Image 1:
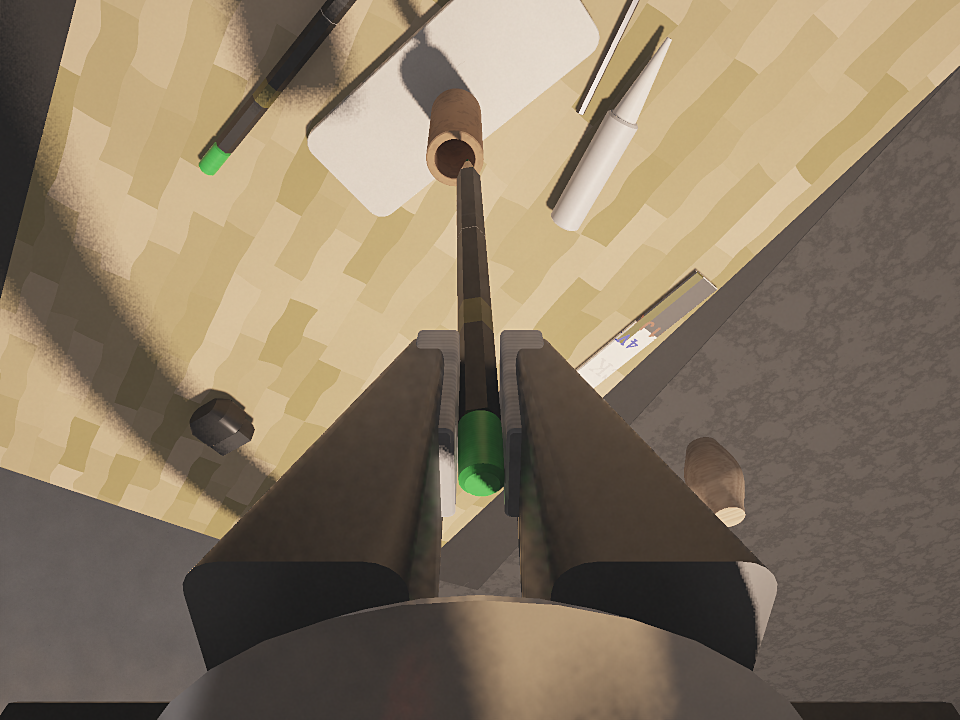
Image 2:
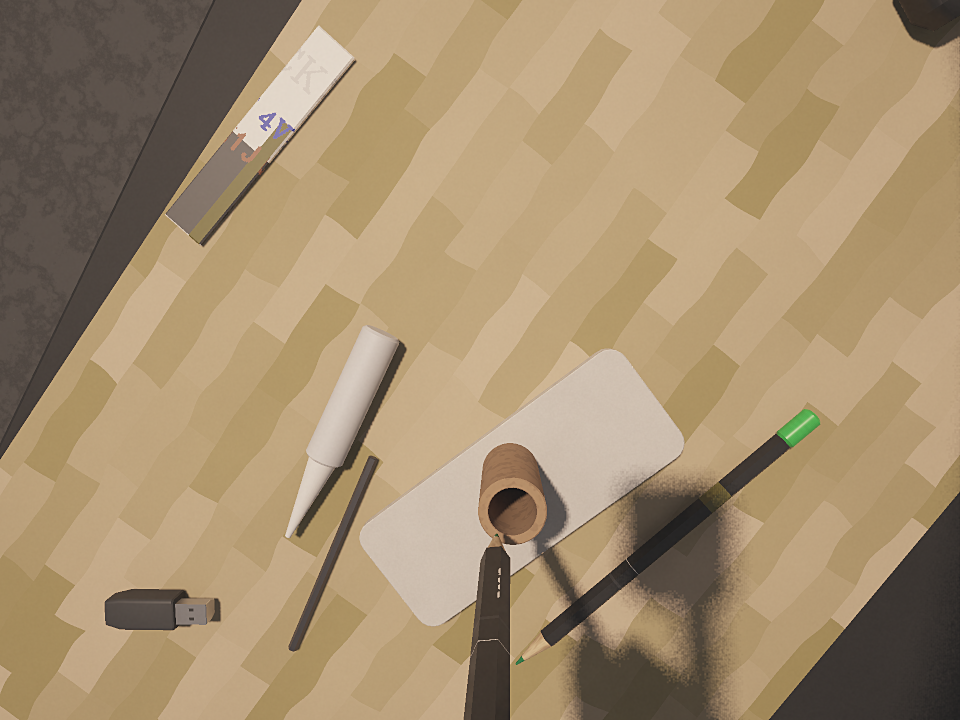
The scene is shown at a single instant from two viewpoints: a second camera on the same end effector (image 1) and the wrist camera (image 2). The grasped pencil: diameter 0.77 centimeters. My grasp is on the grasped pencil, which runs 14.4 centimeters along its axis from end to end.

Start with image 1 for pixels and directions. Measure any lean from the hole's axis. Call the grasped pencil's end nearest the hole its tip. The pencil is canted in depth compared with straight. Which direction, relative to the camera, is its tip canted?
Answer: Away from the camera
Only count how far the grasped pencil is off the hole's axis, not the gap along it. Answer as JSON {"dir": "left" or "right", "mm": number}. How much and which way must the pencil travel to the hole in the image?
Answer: {"dir": "left", "mm": 4}
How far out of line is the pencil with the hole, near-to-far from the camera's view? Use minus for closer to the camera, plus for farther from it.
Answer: -4 mm
